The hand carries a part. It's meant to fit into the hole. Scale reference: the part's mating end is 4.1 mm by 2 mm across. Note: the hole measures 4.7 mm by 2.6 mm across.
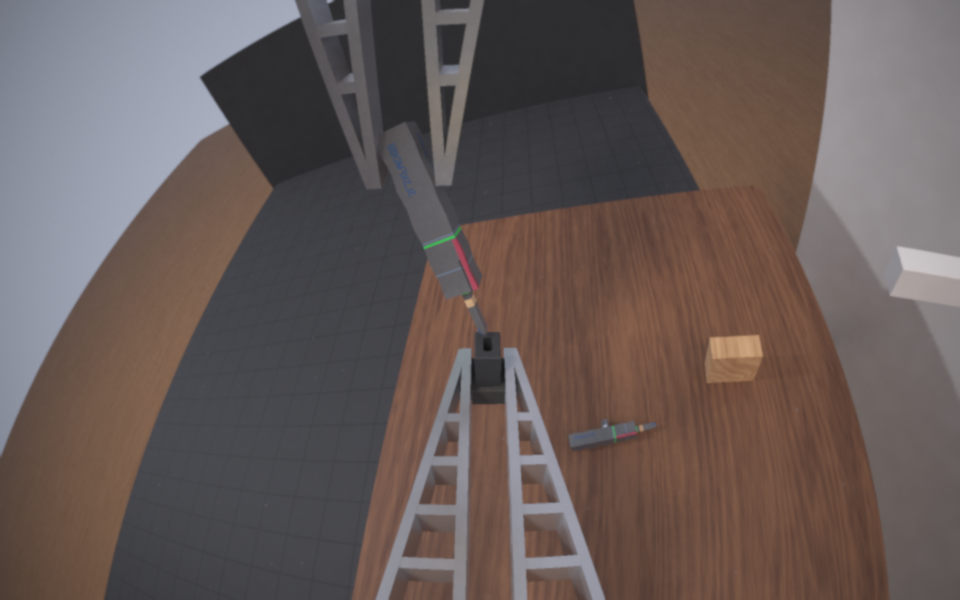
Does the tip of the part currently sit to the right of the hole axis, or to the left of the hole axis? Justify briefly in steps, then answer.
Tip at (484, 333), hole at (487, 344)
Gap along the axis ≈ 3.4 mm
Pushed straight in, it lands at (485, 340)
Its miss has a component of 2.4 px to the left
Scale that way ≈ 3.58 px/mm
Offset = 2.4 / 3.58 = 0.7 mm
Answer: Left
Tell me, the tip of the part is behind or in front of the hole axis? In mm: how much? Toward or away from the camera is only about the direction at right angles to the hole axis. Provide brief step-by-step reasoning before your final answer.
Tip at (484, 333), hole at (487, 344)
Gap along the axis ≈ 3.4 mm
Pushed straight in, it lands at (485, 340)
Its miss has a component of 3.9 px away from the viewer
Scale that way ≈ 2.88 px/mm
Offset = 3.9 / 2.88 = 1.4 mm
Answer: 1.4 mm behind
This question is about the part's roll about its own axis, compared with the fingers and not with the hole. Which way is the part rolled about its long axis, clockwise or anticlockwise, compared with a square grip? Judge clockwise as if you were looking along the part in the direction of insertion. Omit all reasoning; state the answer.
Clockwise
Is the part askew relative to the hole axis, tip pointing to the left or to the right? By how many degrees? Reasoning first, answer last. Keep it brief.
Tip at (484, 333)
50 mm back along its center line: (409, 161)
If it were straight, that would be at (481, 175)
The difference has a component of 79.7 px to the left
At about 4.51 px/mm, that's 79.7 / 4.51 = 17.7 mm
Its rear end leans asin(17.7 / 50) = 21° that way, so its tip points to the right
Answer: 21° right
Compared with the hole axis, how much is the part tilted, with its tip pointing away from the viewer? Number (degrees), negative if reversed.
-27
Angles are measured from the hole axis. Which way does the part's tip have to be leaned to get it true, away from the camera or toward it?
Away
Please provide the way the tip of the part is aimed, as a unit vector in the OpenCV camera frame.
[0.38, 0.87, 0.33]
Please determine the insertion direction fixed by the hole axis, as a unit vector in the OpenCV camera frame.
[0.02, 0.67, 0.74]
